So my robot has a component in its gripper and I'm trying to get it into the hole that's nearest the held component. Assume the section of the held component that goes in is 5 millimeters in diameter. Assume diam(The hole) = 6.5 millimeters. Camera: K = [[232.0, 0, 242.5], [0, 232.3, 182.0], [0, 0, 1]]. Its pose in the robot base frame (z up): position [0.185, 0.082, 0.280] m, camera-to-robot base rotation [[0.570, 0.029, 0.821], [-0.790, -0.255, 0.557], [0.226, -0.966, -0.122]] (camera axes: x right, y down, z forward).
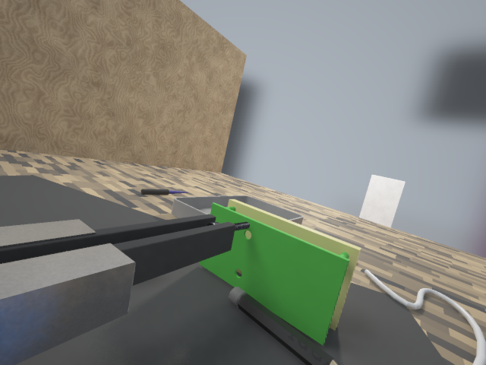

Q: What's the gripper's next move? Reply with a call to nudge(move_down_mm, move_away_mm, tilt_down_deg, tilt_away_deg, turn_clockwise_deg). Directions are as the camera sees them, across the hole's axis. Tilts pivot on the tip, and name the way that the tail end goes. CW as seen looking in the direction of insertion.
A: nudge(6.7, 2.6, 2, 2, 0)

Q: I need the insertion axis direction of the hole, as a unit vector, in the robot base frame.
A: [1.00, 0.00, 0.00]

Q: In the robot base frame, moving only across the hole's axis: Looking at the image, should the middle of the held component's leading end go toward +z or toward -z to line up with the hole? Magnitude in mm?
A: -z, 7 mm

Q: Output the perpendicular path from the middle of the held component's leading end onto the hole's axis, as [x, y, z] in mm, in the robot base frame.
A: [0.0, -1.4, -7.1]
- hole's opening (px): [247, 234]
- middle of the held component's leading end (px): [247, 225]
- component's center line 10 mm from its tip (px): [239, 226]
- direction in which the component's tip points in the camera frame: [0.56, 0.07, 0.83]
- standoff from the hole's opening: 1 mm
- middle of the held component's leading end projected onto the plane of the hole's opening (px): [248, 224]
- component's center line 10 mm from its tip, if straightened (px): [238, 227]
